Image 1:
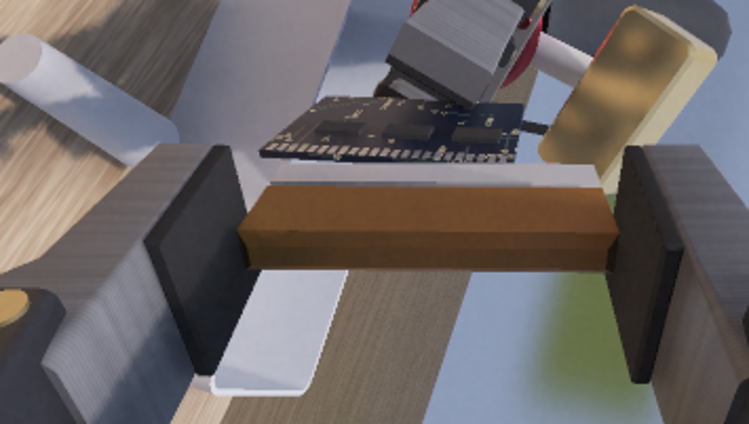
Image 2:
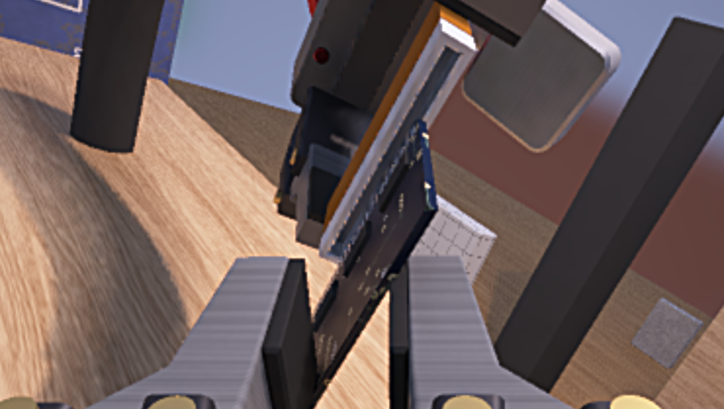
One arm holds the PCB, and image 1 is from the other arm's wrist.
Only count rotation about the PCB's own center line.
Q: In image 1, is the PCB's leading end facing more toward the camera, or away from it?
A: toward
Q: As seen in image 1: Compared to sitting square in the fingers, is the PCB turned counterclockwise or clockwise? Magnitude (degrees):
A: 29 deg counterclockwise
